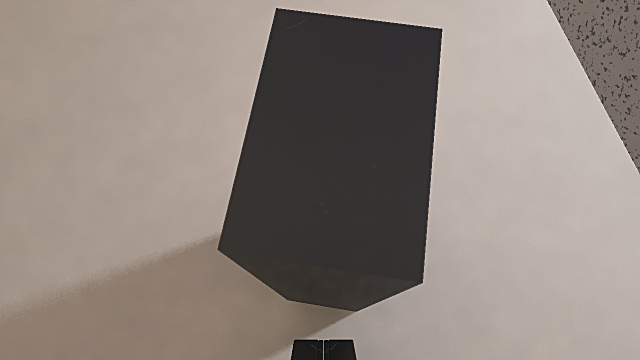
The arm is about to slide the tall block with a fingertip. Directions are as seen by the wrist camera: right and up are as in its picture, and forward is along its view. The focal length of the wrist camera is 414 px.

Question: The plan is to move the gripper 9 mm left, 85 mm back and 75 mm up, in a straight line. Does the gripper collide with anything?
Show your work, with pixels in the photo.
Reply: Path of the gripper's tip: [323, 351] to [279, 138]
Height above the table: 11 mm to 117 mm
After 31 mm, a finger hits the tall block at [350, 304].
Answer: Yes
